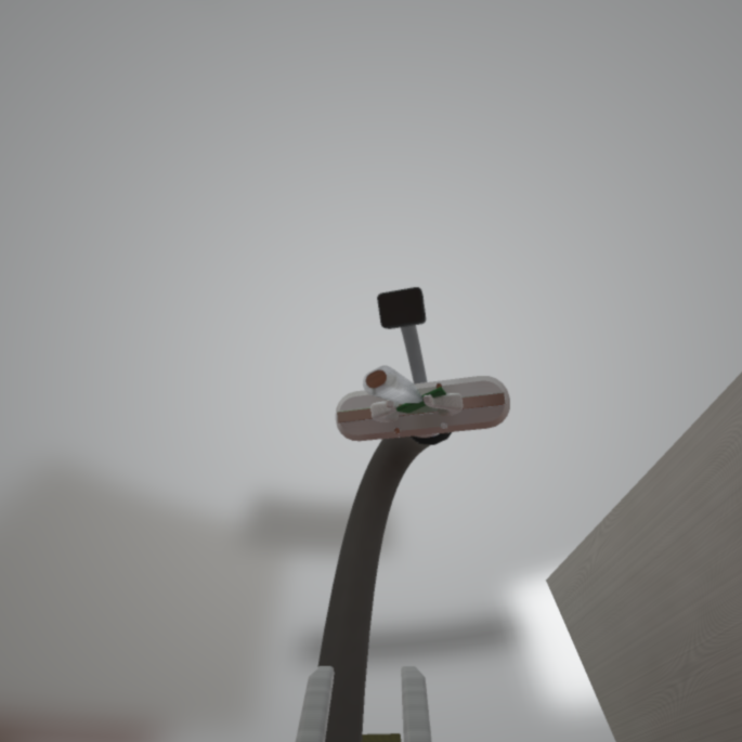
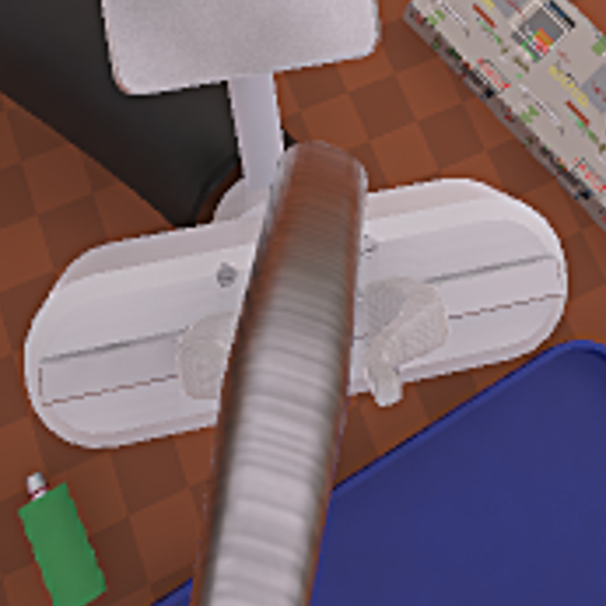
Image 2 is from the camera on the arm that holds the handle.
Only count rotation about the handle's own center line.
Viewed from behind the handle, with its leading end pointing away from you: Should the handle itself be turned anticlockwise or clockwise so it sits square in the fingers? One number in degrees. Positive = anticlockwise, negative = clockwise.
18
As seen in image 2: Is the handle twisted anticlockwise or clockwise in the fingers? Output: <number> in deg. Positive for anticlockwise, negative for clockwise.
-18
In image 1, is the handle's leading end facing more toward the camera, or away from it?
Toward
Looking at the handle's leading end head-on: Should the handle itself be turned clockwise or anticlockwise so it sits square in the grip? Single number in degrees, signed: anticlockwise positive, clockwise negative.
-18
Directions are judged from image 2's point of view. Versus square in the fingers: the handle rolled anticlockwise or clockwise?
Clockwise
